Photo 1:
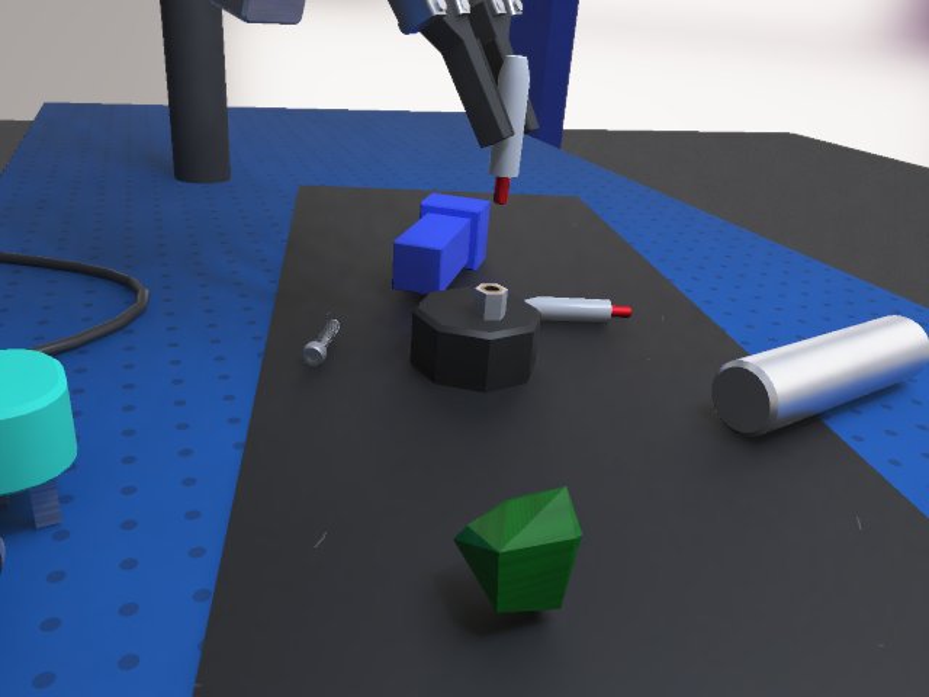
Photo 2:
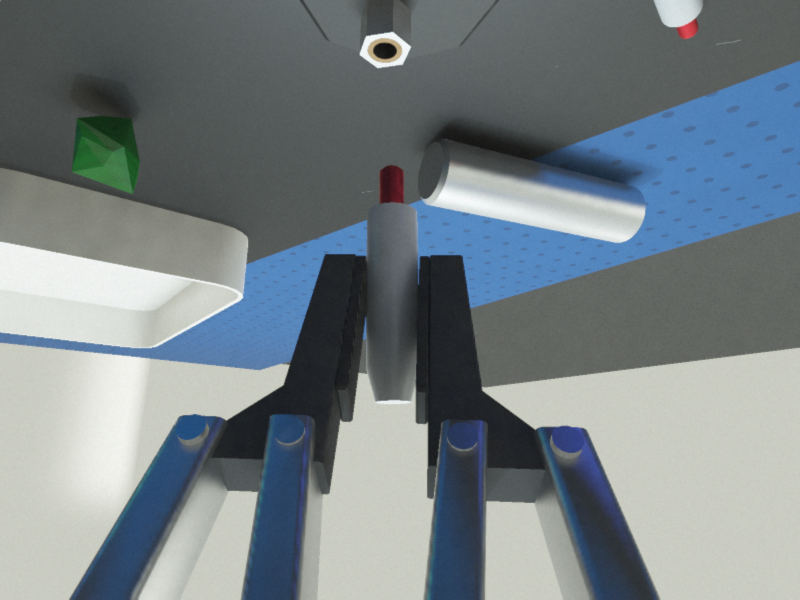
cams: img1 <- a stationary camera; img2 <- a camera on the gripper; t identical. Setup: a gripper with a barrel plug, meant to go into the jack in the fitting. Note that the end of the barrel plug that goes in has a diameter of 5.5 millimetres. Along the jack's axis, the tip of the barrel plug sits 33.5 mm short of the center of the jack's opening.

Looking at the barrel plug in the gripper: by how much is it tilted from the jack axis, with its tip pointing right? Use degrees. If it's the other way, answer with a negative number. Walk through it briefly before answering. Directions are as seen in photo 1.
Tip at [500, 203]
50 mm back along its center line: [515, 63]
If it were straight, that would be at [513, 63]
The difference has a component of 2.2 px right
At about 2.85 px/mm, that's 2.2 / 2.85 = 0.8 mm
Its back end leans asin(0.8 / 50) = 1° that way, so its tip points left
=> -1
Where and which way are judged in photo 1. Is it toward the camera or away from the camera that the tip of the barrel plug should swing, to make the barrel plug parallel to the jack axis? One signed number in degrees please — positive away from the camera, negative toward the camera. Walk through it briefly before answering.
If it were straight, the barrel plug would be seen about 76° from end-on
It's seen about 77° from end-on
Its back end leans 77 - 76 = 1° away from the camera, so its tip points toward the camera
=> 1
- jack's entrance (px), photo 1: [491, 288]
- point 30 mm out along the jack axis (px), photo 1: [498, 214]
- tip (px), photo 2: [391, 169]
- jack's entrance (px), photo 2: [384, 50]
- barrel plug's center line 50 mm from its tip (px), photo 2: [393, 390]
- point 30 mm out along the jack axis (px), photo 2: [382, 158]
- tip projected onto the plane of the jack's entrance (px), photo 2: [393, 47]
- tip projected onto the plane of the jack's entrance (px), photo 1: [492, 286]
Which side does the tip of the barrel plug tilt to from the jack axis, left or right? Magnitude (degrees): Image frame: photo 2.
left, 1°
